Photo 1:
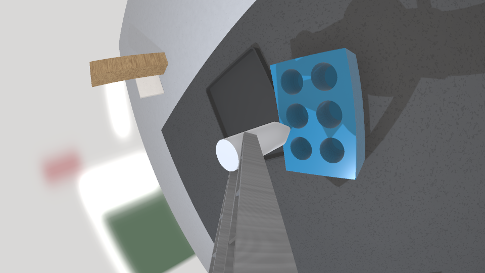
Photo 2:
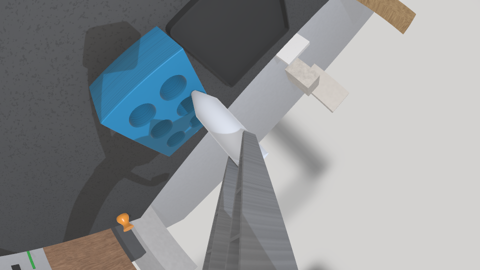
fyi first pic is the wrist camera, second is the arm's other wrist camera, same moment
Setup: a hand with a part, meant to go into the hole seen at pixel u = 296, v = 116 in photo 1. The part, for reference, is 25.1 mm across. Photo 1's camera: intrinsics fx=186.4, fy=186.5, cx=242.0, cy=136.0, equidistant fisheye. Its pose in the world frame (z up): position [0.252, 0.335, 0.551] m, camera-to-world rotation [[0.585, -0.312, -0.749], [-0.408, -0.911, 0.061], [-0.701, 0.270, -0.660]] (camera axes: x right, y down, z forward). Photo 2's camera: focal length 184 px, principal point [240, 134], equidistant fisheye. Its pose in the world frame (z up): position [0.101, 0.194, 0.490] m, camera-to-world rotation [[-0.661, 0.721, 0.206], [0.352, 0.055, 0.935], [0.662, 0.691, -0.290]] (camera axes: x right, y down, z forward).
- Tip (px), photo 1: [287, 129]
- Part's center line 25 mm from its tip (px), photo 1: [275, 134]
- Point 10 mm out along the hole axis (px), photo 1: [292, 117]
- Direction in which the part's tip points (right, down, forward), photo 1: [0.69, -0.25, 0.68]
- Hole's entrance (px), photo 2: [187, 106]
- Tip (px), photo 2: [193, 92]
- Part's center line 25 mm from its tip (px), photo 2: [208, 110]
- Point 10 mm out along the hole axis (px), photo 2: [193, 112]
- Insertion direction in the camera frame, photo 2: [-0.66, -0.69, 0.29]
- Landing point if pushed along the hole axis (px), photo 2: [192, 91]
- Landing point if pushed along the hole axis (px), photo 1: [288, 128]
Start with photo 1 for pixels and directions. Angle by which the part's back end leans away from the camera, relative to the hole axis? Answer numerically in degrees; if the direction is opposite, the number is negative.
-2
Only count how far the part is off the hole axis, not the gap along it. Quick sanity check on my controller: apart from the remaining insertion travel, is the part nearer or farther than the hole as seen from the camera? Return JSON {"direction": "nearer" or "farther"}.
{"direction": "farther"}
